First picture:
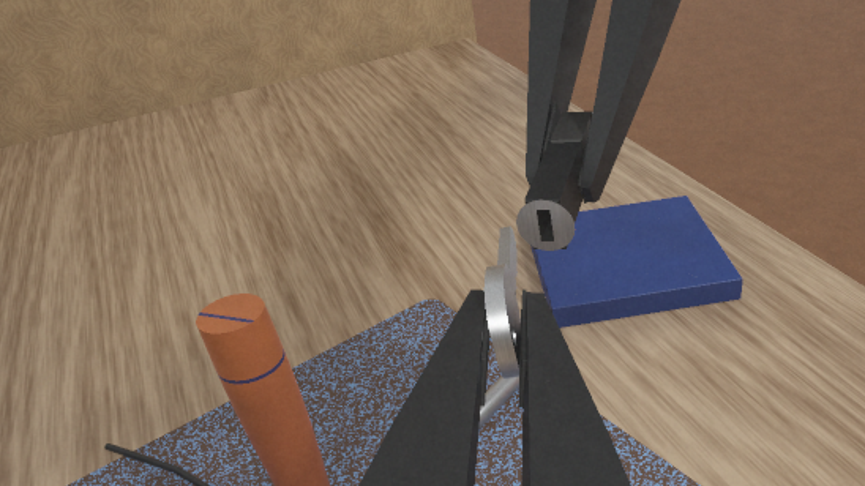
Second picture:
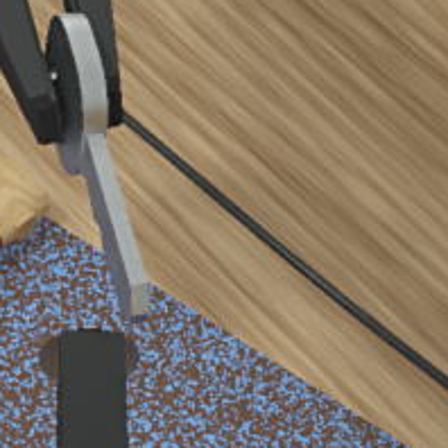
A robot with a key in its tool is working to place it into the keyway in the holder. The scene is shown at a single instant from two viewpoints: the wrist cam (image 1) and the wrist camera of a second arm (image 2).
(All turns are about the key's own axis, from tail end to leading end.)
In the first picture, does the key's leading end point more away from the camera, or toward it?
away

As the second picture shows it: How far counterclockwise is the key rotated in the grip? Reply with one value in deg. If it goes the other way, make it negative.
-14

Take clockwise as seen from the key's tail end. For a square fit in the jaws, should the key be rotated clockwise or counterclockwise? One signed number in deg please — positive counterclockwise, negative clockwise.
-14

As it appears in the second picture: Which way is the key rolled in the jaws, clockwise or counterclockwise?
clockwise
